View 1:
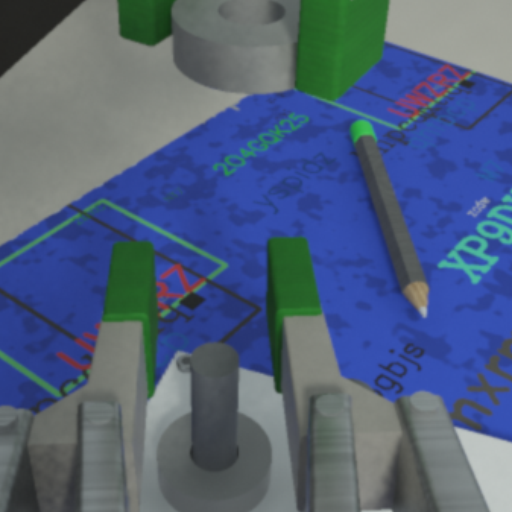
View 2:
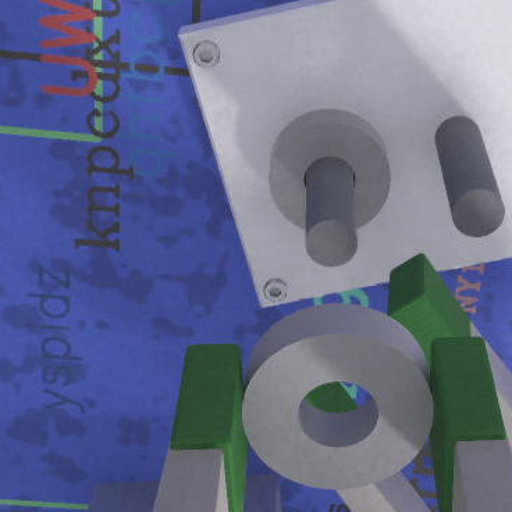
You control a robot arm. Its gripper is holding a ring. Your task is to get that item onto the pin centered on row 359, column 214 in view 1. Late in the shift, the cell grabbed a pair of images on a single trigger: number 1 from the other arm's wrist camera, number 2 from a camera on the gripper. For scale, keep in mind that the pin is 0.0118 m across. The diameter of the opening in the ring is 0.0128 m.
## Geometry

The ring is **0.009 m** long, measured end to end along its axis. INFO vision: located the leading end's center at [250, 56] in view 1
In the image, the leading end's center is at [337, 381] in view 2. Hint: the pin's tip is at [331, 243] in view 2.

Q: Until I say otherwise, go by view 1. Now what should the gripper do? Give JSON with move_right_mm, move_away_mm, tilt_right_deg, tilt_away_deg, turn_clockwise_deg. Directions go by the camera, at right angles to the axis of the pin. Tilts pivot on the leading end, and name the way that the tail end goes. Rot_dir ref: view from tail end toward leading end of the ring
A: {"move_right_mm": -6.6, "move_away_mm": -10.3, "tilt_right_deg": 0, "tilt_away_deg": 0, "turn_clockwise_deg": 0}
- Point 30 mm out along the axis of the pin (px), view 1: [215, 262]
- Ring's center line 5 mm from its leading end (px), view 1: [251, 33]
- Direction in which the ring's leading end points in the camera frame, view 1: [-0.02, 0.78, 0.63]
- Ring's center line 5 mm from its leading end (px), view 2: [337, 398]
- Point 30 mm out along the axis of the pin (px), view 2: [333, 311]
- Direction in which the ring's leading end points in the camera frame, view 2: [-0.04, -0.54, 0.84]
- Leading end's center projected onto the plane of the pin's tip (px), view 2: [331, 193]
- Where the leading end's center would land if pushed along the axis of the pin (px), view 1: [242, 330]
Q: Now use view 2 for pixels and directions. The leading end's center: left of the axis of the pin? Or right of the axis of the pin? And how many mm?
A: 0.3 mm right
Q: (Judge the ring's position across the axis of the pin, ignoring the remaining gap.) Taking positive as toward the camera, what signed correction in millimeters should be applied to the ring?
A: -12.2 mm
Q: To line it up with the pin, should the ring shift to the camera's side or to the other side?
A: the other side
